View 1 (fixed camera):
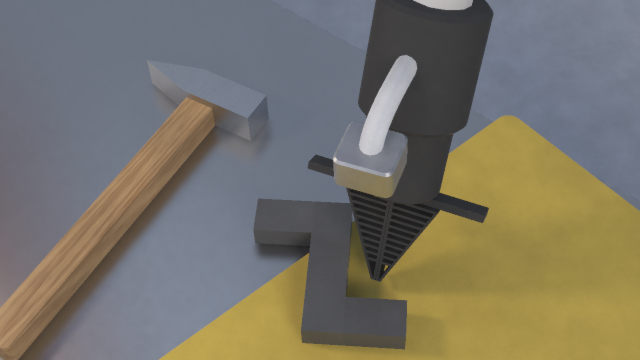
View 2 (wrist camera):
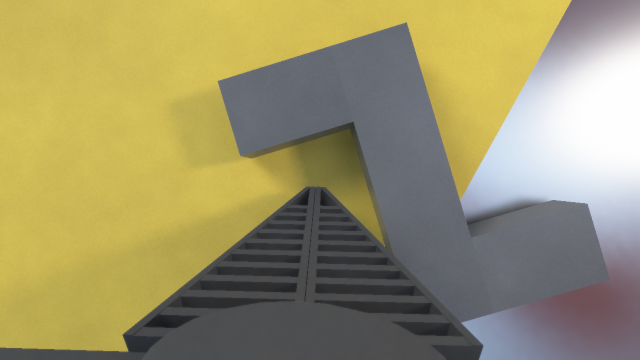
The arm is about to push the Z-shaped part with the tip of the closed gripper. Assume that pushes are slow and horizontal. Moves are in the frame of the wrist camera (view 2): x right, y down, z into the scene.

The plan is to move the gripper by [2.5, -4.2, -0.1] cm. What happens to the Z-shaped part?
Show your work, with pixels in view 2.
The push goes from [315, 201] to [380, 91].
In view 2, it goes mostly up.
The center of mass is at [406, 179].
The push's line passes left of the center of mass.
Pushing up, left of the center of mass, turns it clockwise.
Answer: It slides, and turns clockwise by about 20° (seen from above).

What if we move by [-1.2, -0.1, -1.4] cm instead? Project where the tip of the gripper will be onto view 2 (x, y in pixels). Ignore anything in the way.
[280, 201]

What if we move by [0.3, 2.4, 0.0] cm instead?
[322, 264]

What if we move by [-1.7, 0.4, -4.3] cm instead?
[246, 229]
